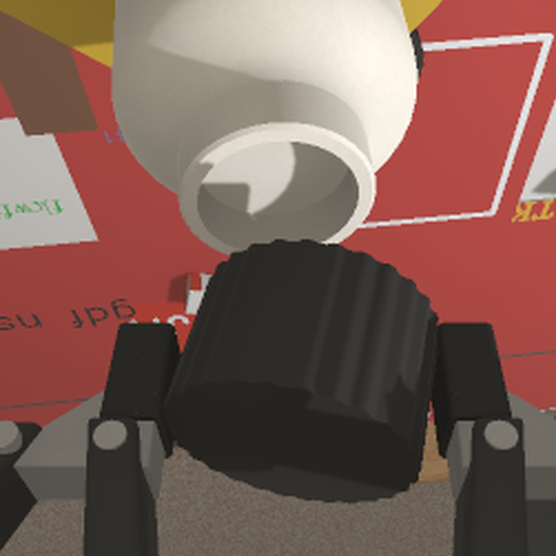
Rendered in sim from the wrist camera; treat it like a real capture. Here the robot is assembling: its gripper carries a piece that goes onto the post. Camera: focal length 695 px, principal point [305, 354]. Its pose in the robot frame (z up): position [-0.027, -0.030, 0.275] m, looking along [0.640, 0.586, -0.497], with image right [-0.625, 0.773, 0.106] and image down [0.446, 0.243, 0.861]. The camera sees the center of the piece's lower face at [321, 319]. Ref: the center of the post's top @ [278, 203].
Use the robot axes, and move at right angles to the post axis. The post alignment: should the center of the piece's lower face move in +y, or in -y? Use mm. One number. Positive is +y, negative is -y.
-10

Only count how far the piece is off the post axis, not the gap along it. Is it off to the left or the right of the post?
right

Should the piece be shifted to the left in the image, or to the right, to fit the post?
It should be shifted to the left.

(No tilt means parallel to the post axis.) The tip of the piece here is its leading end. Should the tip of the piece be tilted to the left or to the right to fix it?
The tip should be tilted to the left.

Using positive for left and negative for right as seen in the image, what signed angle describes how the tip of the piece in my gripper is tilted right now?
-18.0°

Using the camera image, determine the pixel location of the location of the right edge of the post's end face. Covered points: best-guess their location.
[372, 191]

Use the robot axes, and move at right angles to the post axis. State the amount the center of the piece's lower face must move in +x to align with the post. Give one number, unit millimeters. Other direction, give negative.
-4

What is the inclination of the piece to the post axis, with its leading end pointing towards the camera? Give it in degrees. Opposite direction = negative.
-3.6

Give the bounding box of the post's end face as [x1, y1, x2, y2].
[183, 129, 372, 261]

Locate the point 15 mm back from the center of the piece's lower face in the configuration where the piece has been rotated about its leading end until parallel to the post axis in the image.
[332, 399]

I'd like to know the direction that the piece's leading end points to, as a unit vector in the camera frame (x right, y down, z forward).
[0.21, -0.83, 0.52]

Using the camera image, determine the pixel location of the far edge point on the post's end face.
[287, 261]

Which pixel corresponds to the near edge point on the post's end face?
[267, 130]

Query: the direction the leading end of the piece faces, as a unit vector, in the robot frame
[-0.17, 0.27, -0.95]

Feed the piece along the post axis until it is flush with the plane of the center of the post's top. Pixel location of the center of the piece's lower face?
[309, 235]

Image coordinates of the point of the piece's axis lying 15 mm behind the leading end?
[301, 396]

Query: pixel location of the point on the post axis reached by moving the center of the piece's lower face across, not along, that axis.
[288, 291]

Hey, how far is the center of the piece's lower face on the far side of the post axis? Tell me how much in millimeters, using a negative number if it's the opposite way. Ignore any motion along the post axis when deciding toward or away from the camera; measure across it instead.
9
